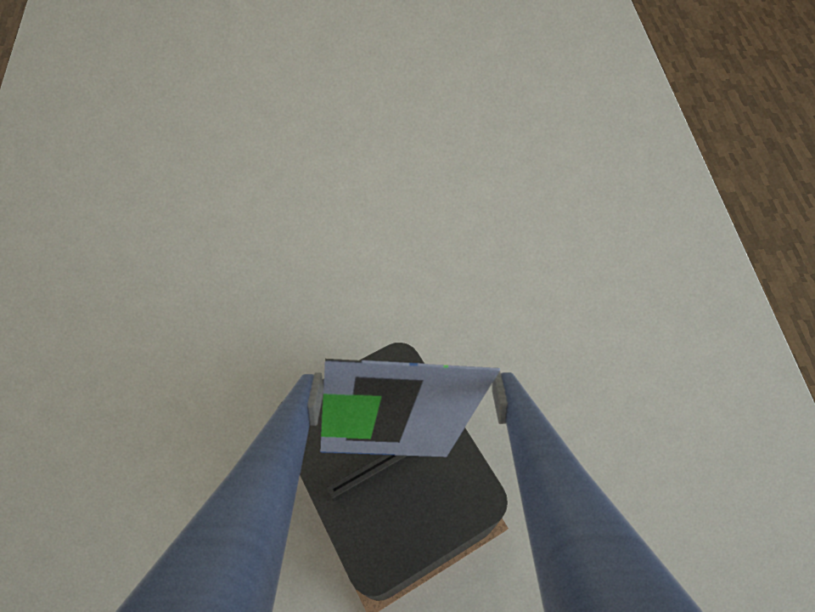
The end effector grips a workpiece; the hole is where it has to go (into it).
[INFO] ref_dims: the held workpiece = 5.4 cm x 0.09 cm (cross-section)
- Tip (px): [384, 453]
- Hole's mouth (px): [388, 458]
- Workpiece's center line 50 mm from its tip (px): [399, 409]
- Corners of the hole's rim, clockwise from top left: [334, 487], [438, 428], [440, 431], [336, 490]
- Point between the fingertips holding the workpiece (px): [407, 380]

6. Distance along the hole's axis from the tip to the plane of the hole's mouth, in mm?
Unclear from nearly end-on: roughly 0 to 17 mm. A look from the side would settle it.
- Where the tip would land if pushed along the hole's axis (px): [385, 459]
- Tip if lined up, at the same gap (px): [387, 453]

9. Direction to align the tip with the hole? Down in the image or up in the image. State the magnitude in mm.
Up, 0.3 mm

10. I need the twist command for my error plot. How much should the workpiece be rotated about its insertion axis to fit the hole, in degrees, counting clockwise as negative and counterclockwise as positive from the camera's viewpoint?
29.4°

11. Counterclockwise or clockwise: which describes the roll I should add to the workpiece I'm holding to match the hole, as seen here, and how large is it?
Counterclockwise, 29.4°.

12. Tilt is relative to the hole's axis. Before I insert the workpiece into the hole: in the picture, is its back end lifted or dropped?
Lifted

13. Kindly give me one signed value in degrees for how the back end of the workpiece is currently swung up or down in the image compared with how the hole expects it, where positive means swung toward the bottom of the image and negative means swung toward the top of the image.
-3.7°

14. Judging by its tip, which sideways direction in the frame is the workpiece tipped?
Left
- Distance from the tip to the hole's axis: 1.4 mm
